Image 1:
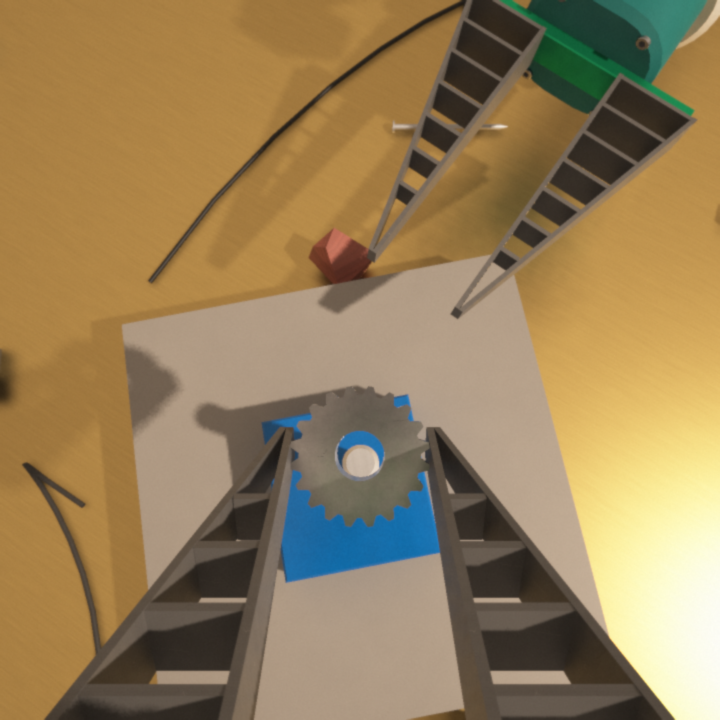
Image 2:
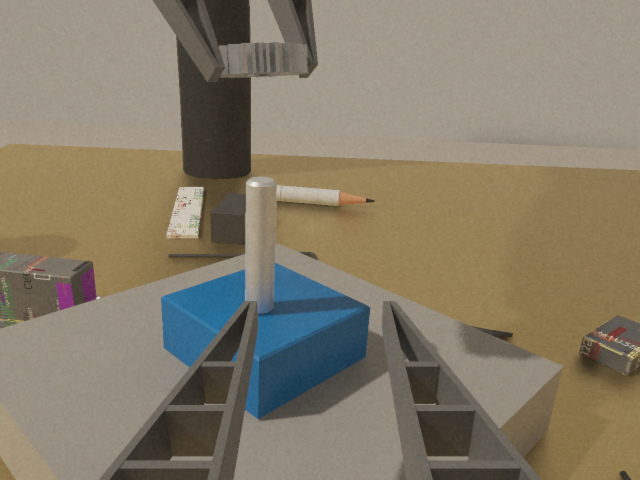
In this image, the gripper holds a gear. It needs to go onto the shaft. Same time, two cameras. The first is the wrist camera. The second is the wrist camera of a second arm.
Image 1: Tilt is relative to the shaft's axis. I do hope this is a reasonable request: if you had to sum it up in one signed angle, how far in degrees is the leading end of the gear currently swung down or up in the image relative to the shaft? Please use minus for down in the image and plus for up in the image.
+9°
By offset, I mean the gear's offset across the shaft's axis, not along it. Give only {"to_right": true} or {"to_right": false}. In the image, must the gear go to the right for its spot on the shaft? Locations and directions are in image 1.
{"to_right": false}
